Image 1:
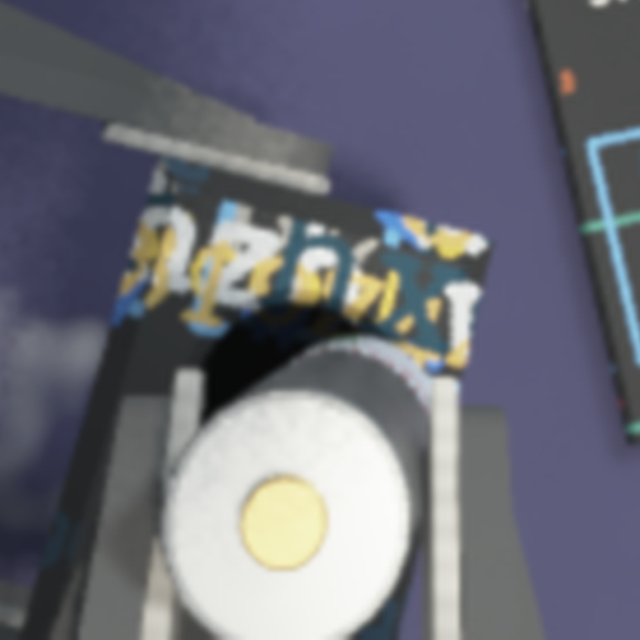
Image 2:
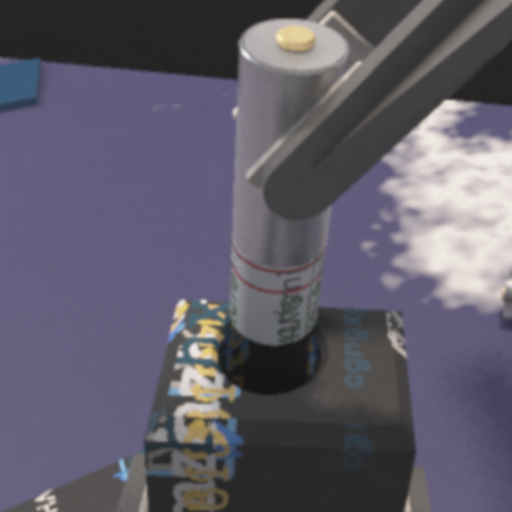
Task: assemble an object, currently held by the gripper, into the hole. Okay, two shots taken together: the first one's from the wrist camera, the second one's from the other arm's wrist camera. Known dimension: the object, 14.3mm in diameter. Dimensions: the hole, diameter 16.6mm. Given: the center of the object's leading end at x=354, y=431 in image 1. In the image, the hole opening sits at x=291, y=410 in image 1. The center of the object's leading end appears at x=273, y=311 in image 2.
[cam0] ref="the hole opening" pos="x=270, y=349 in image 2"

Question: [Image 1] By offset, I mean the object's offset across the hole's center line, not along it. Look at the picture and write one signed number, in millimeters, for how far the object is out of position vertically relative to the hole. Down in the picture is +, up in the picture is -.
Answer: +1.3 mm

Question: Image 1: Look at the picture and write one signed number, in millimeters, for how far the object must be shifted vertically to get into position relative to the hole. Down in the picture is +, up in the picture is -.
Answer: -1.3 mm

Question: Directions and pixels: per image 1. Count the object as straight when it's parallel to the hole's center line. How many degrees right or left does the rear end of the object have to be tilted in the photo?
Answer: 5° right.
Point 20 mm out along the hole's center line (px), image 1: x=286, y=436
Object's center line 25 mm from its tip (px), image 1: x=325, y=469
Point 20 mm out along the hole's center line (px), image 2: x=275, y=250
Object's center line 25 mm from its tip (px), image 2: x=283, y=193
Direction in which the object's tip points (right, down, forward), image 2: [-0.11, 0.82, 0.56]
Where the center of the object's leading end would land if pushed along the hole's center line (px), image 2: x=272, y=326
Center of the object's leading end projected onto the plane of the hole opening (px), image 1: x=353, y=427
